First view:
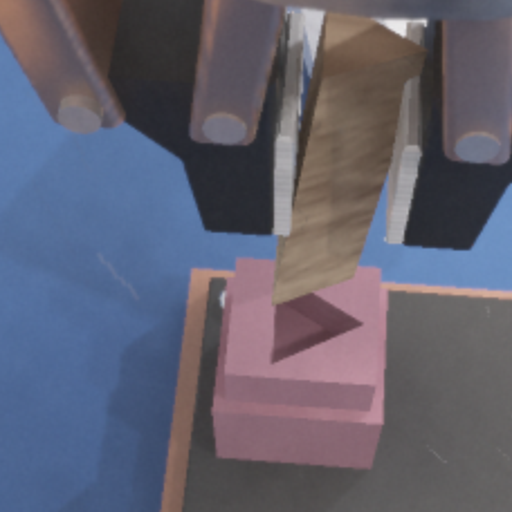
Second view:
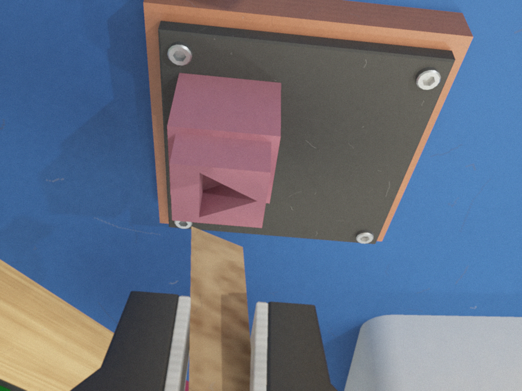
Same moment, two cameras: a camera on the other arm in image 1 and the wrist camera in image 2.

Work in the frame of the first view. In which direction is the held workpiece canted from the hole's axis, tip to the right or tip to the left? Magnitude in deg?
Left, 6°
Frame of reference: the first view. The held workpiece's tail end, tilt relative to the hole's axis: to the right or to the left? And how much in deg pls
Right, 6°
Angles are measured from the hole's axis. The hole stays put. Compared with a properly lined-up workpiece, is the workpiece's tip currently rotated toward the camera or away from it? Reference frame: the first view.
The tip is rotated 6° toward the camera.
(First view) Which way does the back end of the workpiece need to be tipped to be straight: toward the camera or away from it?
The back end needs to be tipped toward the camera.
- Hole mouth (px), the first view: (304, 319)
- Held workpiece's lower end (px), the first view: (301, 271)
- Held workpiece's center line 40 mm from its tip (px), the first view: (351, 71)
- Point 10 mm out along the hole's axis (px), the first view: (306, 289)
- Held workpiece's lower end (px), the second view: (208, 247)
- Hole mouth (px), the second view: (218, 197)
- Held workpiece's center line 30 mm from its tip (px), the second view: (210, 372)
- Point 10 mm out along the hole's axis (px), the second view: (215, 230)
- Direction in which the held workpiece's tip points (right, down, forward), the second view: [-0.09, -0.68, 0.73]
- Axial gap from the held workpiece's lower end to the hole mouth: 14.9 mm
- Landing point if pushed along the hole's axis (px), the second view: (214, 197)
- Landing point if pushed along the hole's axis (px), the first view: (298, 318)
